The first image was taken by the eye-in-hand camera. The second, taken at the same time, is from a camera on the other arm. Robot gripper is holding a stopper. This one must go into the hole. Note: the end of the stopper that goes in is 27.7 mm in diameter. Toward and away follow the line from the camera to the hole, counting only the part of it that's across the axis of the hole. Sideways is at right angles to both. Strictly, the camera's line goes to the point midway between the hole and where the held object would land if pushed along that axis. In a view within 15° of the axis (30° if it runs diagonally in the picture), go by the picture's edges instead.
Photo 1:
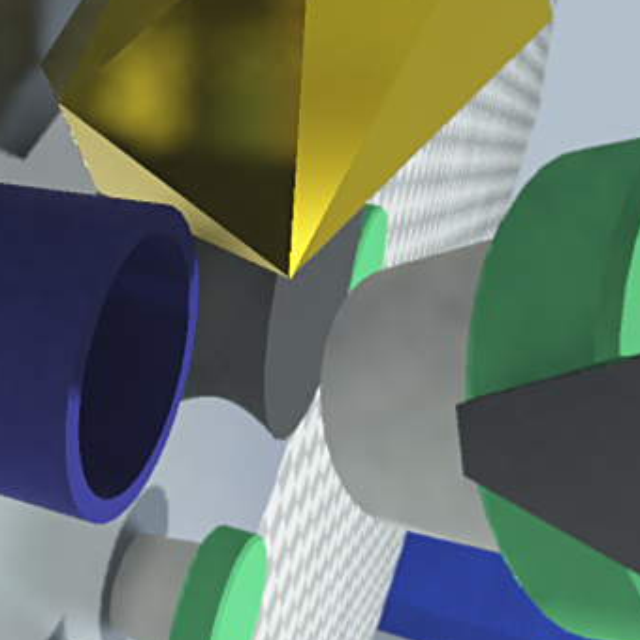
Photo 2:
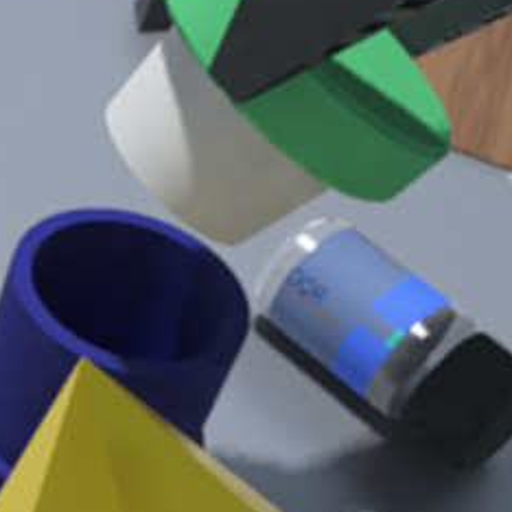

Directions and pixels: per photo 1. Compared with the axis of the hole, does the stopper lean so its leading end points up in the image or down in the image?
down
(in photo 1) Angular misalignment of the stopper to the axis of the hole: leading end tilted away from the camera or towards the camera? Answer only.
away
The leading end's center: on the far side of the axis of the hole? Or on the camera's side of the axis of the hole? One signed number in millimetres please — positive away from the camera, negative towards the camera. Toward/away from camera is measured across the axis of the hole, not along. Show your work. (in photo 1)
Photo 1: leading end at (402,396), hole at (138,367)
Photo 2: leading end at (177,171), hole at (130,288)
Let g be the gap along the axis, d the offset away from photo 1's camera, and s the offset downward in photo 1
s ≈ -2.5 mm
In photo 1 it looks 24.2 mm out along the axis: 0.94 g + 0.34 d = 24.2
In photo 2 it looks 16.1 mm out along the axis: 0.76 g - 0.51 d + 0.4 s = 16.1
Solving: g = 24.6 mm, d = 3.1 mm
Answer: 3.1
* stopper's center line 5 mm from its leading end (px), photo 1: (454,395)
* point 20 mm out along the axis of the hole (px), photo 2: (174,180)
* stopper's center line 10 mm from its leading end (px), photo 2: (236,119)
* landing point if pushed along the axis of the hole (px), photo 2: (122,306)
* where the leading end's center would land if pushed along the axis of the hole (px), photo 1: (154,346)
